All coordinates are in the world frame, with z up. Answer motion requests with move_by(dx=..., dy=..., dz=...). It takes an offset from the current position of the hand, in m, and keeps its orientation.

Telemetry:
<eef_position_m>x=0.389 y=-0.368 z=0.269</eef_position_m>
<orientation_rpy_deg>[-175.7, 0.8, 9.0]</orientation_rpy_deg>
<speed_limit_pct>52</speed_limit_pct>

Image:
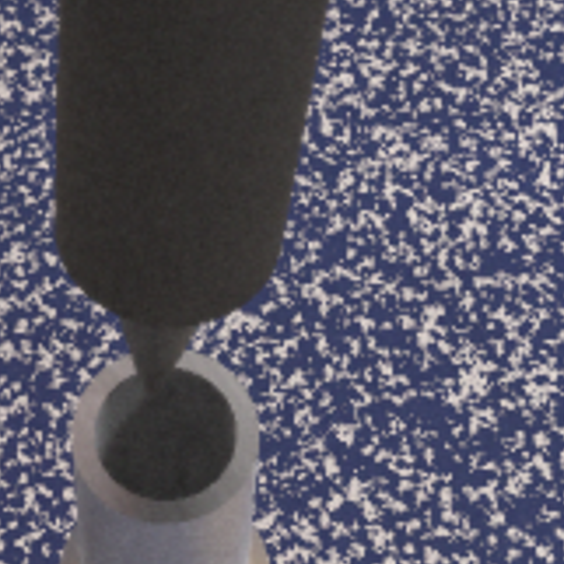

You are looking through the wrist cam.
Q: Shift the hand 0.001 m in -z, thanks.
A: move_by(dx=0.000, dy=0.000, dz=-0.001)
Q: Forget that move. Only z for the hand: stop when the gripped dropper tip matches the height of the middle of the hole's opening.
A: move_by(dx=0.000, dy=0.000, dz=-0.003)
